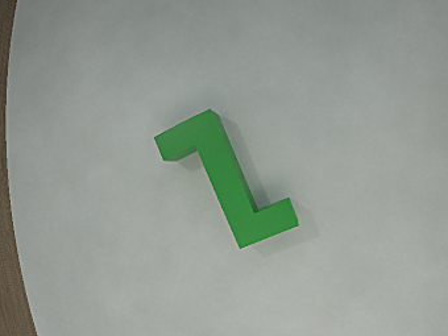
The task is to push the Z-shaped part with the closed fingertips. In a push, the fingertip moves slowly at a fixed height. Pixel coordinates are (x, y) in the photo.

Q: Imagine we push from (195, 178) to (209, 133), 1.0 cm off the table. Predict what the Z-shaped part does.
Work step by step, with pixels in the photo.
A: In the photo, it goes mostly up.
The center of mass is at (228, 178).
The push's line passes left of the center of mass.
Pushing up, left of the center of mass, turns it clockwise.
Answer: It slides, and turns clockwise by about 20° (seen from above).
